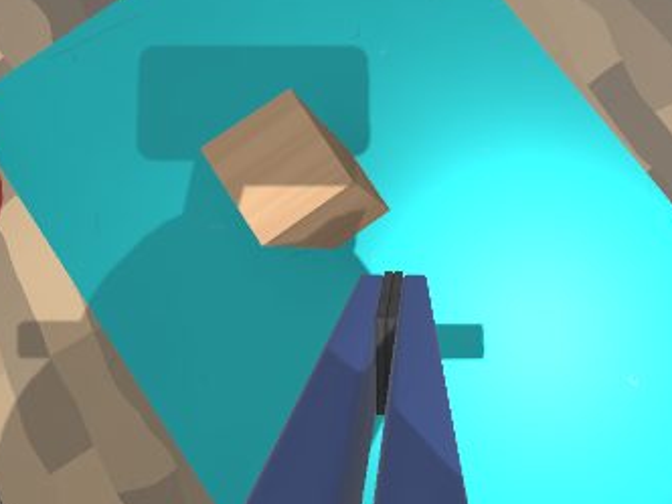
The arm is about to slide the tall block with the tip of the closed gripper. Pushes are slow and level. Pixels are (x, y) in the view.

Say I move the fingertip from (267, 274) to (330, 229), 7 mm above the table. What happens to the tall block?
It slides, and turns counterclockwise by about 20° (seen from above).
